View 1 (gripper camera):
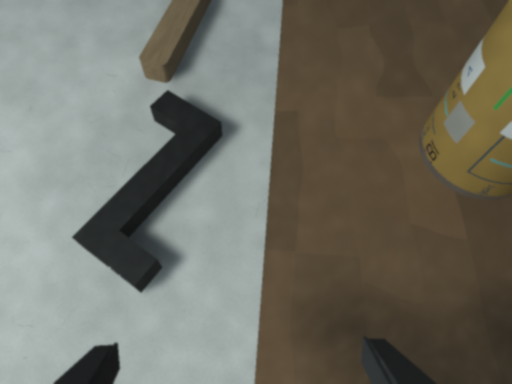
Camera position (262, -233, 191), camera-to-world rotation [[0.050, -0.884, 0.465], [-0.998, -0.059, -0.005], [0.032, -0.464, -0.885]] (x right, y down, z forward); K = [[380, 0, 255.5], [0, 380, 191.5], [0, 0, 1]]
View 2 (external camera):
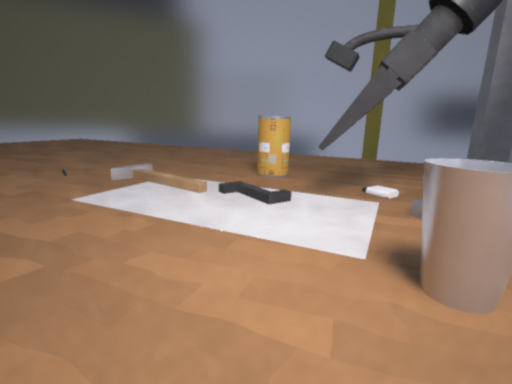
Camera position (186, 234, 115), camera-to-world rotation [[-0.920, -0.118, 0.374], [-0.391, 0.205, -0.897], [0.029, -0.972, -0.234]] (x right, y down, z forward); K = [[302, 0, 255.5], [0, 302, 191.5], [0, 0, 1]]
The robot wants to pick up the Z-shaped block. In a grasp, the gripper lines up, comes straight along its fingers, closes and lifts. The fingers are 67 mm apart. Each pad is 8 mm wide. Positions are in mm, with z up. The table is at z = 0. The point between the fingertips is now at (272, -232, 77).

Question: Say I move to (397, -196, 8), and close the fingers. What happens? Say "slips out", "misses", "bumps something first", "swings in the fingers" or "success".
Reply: success

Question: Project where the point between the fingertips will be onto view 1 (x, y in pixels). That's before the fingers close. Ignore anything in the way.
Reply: (194, 130)

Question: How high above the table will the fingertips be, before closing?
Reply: 8 mm
